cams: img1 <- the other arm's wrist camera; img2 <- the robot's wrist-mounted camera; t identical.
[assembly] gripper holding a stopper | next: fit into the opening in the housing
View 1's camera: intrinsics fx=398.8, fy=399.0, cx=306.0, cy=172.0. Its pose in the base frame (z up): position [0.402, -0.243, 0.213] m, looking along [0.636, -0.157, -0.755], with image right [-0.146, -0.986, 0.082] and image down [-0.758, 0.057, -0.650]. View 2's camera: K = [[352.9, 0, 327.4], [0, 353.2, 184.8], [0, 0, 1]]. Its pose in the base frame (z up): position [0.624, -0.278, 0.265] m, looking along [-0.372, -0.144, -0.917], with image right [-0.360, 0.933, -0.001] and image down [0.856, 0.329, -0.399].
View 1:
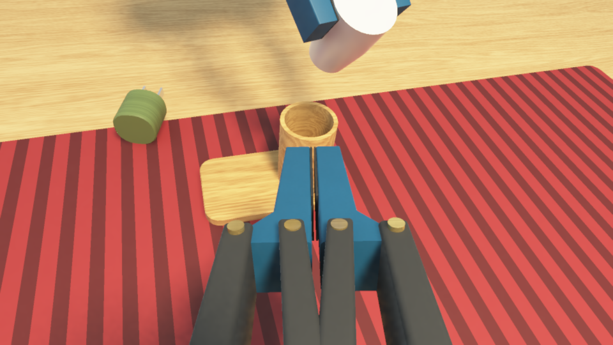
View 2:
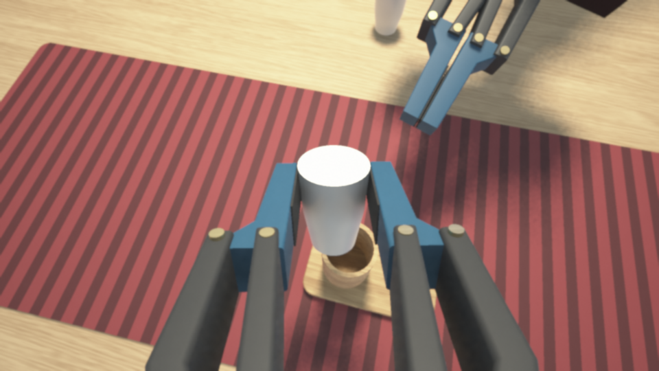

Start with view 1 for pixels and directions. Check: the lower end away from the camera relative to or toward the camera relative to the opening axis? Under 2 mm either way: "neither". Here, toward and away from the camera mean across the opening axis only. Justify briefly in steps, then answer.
View 1: lower end at (328, 54), opening at (309, 119)
View 2: lower end at (333, 239), opening at (349, 248)
Let g be the gap along the axis, d the offset away from view 1's camera, and s the offset to the right in view 1
s ≈ 5.8 mm
In view 1 it looks 35.3 mm out along the axis: 0.75 g + 0.66 d - 0.01 s = 35.3
In view 2 it looks 2.4 mm out along the axis: 0.24 g - 0.91 d + 0.34 s = 2.4
Solving: g = 38.6 mm, d = 9.7 mm
So: Away

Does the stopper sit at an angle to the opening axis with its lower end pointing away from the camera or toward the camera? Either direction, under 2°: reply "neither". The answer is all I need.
Away

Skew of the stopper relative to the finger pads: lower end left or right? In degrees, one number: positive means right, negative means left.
1

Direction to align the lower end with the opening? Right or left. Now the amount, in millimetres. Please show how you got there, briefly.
Lower end at (328, 54), opening at (309, 119)
Gap along the axis ≈ 38.6 mm
Pushed straight in, it lands at (320, 110)
Its miss has a component of 9.8 px right
Scale that way ≈ 1.69 px/mm
Offset = 9.8 / 1.69 = 5.8 mm
So: 5.8 mm left

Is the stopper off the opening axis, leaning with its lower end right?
No

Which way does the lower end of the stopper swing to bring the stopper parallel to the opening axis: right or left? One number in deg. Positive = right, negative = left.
17

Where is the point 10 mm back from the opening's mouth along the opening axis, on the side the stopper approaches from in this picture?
(310, 106)

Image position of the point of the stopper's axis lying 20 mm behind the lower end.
(343, 33)

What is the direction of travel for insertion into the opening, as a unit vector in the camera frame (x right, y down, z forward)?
[-0.08, 0.65, 0.76]

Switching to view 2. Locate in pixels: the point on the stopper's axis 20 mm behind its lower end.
(333, 208)

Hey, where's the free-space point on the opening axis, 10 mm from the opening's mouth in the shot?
(350, 244)

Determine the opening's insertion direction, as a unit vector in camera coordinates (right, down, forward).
[0.00, 0.40, 0.92]

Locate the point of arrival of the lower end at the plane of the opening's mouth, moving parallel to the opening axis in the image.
(332, 255)
